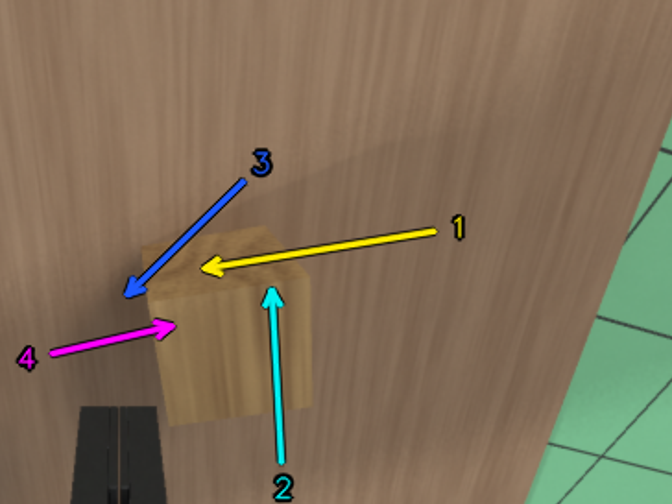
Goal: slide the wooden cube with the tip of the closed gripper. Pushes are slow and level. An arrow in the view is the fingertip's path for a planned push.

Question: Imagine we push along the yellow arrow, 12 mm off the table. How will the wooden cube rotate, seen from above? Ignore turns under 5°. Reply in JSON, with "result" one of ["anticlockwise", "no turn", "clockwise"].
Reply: {"result": "anticlockwise"}
